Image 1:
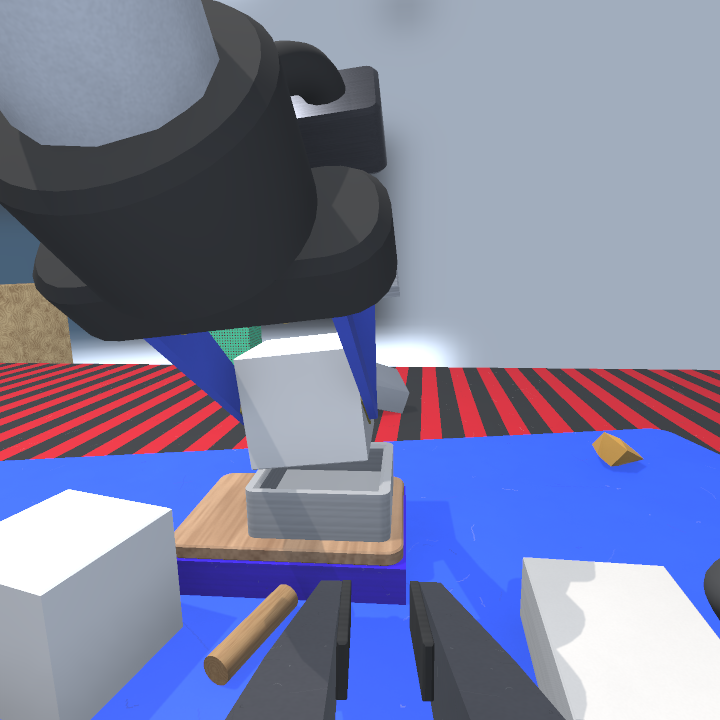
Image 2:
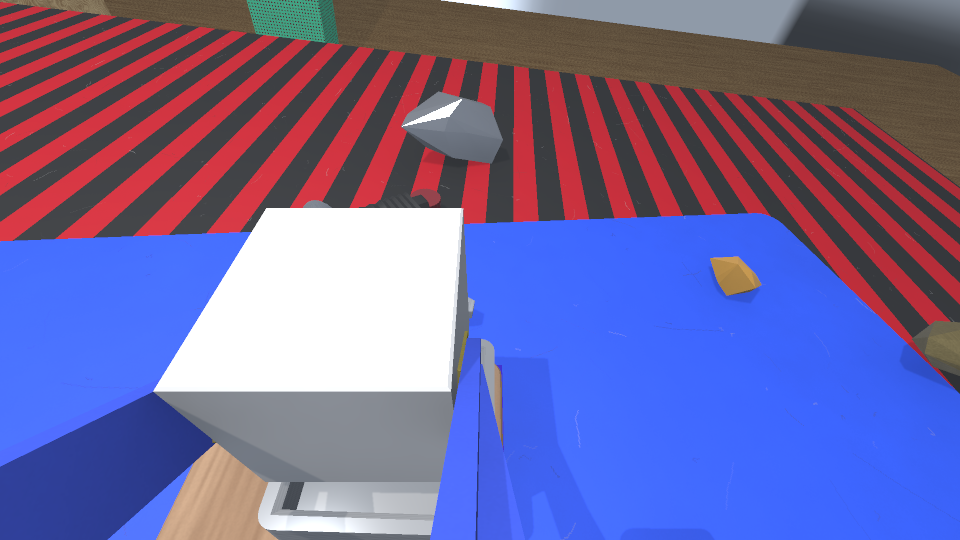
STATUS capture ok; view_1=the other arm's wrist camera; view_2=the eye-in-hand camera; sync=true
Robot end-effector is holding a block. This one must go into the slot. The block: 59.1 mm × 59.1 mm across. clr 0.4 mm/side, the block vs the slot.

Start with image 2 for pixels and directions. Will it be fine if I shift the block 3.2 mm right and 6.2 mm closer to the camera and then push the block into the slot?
No. Swing the block's top 6° right, pivoting on its bottom. Then make that move, and slide it straight in.

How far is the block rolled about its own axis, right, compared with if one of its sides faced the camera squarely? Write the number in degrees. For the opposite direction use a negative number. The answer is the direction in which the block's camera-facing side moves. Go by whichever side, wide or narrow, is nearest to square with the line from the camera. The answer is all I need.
-28
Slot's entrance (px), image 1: (326, 464)
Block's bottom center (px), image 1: (318, 444)
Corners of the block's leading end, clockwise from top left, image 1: (280, 432), (373, 423), (366, 460), (253, 470)
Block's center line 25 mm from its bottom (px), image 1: (312, 401)
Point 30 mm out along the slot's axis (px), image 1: (325, 411)
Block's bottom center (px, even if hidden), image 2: (382, 391)
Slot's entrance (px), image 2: (395, 416)
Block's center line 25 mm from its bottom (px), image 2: (367, 351)
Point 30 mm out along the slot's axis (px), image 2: (389, 374)
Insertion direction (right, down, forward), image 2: [-0.10, 0.69, 0.71]
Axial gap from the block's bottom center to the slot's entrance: 9.1 mm
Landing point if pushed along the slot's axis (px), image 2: (384, 403)
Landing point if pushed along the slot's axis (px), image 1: (319, 460)

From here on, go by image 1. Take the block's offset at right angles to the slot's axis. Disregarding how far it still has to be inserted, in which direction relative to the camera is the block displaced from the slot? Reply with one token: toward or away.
away

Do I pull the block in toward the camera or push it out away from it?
Pull it in toward the camera, 5.7 mm.

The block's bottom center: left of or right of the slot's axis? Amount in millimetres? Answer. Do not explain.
4.0 mm left
